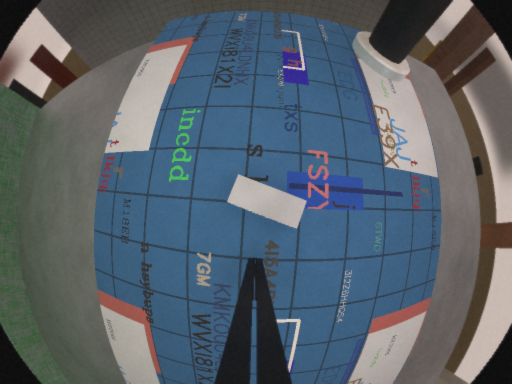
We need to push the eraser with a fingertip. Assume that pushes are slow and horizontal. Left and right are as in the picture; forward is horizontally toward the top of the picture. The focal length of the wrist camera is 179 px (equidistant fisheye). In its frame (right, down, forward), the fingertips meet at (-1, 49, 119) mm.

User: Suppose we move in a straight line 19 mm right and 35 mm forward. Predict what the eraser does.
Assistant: It slides, and turns counterclockwise by about 20° (seen from above).

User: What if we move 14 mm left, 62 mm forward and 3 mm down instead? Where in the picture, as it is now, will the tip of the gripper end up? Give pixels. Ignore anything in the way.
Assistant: (235, 176)

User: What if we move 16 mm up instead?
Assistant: (255, 268)
